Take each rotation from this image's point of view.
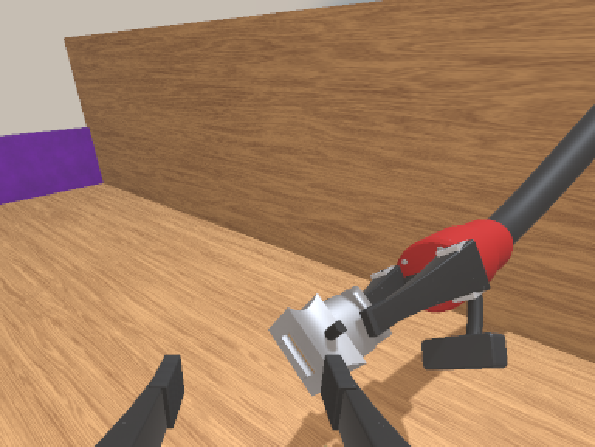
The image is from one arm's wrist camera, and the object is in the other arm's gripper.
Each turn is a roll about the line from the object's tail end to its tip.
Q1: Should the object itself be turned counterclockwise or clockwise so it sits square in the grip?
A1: clockwise
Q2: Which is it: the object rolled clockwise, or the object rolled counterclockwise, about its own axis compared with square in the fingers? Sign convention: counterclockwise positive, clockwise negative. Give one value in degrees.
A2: 19
